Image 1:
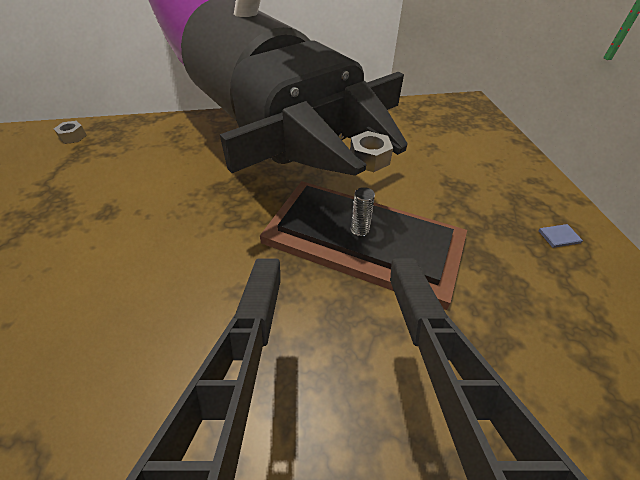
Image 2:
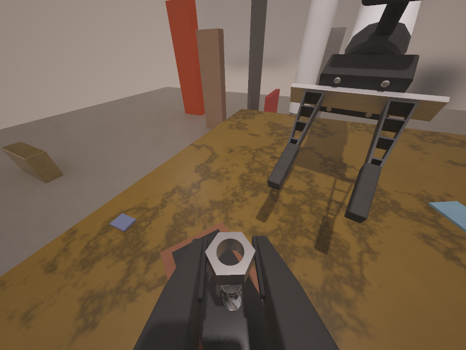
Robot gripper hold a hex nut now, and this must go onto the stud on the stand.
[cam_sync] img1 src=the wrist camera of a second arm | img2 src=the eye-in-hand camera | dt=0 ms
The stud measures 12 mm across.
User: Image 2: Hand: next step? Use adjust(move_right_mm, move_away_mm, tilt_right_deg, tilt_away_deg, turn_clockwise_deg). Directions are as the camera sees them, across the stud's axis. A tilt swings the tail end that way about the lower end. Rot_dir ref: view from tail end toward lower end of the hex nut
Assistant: adjust(0.0, 0.0, 0, 0, 0)
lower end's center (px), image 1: [369, 159]
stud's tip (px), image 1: [364, 193]
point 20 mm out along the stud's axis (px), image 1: [368, 164]
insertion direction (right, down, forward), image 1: [-0.01, 0.67, 0.75]
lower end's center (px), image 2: [230, 262]
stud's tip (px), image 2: [231, 282]
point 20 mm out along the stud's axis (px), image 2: [230, 265]
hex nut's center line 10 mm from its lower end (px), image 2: [230, 251]
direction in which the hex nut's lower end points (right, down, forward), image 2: [0.03, 0.79, 0.61]
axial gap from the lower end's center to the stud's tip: 23 mm
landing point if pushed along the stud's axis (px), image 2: [231, 282]
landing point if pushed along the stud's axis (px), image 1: [364, 193]

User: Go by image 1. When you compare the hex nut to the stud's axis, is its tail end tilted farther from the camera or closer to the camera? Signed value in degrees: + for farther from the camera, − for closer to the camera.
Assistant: 0
